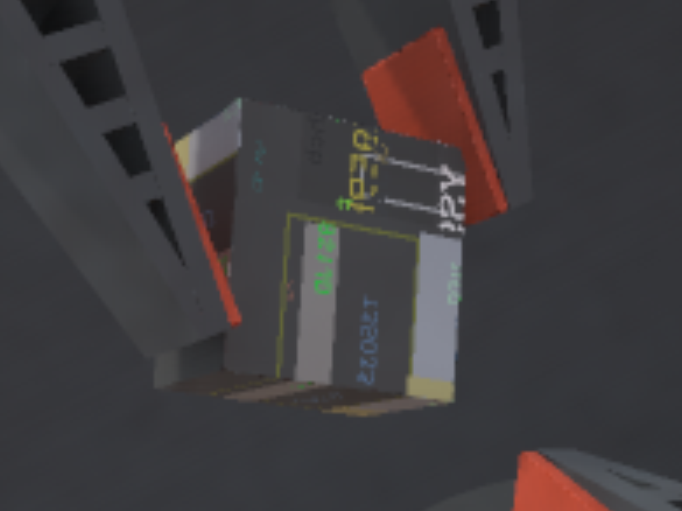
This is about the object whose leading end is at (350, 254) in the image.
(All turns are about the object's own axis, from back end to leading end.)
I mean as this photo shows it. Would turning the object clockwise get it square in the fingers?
No

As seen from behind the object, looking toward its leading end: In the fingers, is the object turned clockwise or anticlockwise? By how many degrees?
Anticlockwise, 28°

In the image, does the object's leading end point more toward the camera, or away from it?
Toward

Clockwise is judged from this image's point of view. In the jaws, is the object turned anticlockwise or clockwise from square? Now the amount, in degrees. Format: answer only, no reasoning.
Clockwise, 28°
